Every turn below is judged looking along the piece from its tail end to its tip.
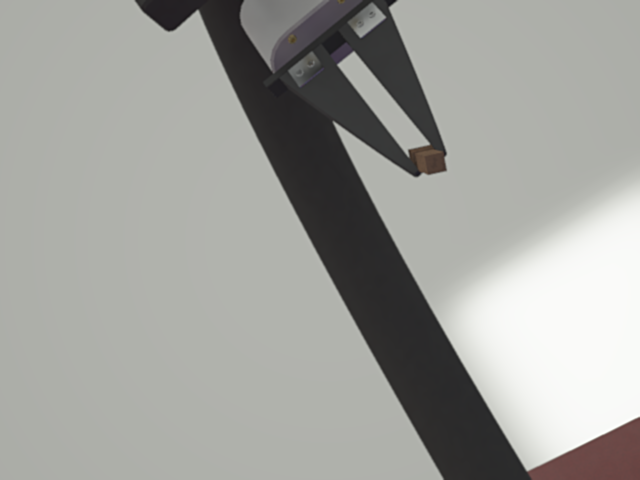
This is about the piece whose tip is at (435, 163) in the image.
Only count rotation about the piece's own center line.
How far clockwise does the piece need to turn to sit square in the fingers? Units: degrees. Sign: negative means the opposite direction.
26
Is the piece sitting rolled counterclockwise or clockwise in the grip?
Counterclockwise
